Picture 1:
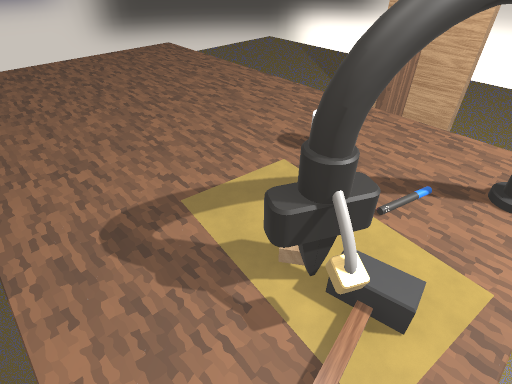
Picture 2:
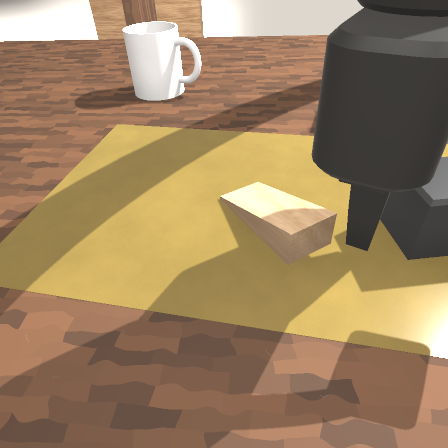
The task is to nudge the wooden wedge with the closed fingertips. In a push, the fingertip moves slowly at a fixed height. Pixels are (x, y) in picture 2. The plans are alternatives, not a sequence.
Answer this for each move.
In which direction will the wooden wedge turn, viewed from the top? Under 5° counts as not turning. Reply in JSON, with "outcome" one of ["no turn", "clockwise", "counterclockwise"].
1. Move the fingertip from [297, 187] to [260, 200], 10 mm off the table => {"outcome": "counterclockwise"}
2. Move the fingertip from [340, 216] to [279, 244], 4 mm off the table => {"outcome": "clockwise"}
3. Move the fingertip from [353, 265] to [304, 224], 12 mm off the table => {"outcome": "counterclockwise"}
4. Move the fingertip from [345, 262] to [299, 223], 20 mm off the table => {"outcome": "no turn"}
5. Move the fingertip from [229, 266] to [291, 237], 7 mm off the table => {"outcome": "counterclockwise"}
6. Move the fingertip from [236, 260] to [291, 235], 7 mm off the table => {"outcome": "counterclockwise"}
